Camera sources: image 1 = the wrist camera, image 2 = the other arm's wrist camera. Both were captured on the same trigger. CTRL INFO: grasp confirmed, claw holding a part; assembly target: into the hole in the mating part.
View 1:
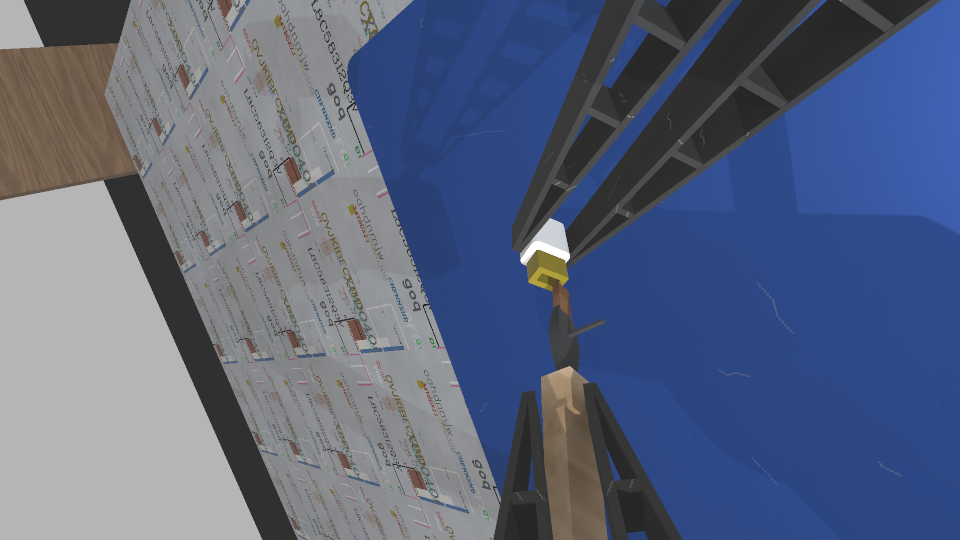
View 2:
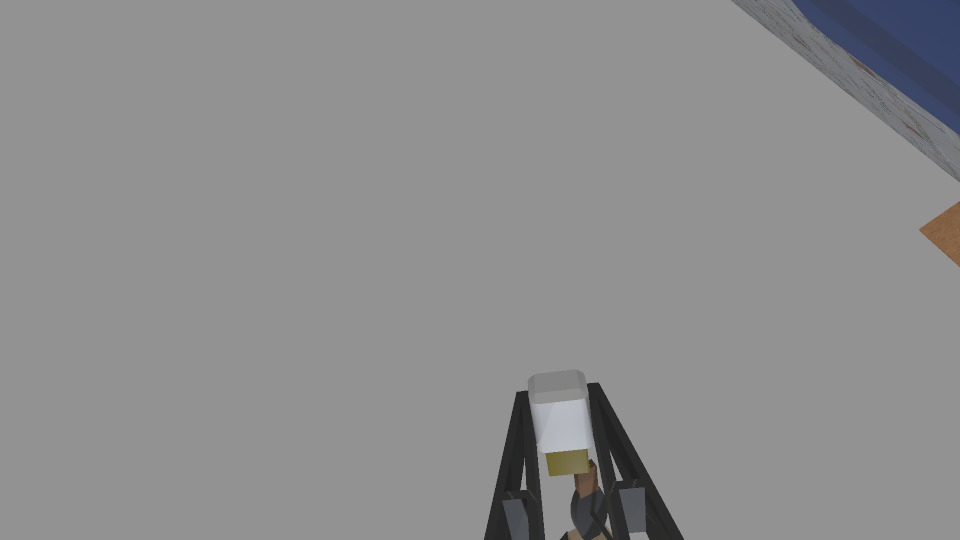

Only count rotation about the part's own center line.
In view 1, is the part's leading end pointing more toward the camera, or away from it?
away
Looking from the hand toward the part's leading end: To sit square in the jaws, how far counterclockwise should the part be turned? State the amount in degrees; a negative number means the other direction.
-29
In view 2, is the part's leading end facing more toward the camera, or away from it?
toward
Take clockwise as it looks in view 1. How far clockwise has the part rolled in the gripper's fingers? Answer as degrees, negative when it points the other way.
-29
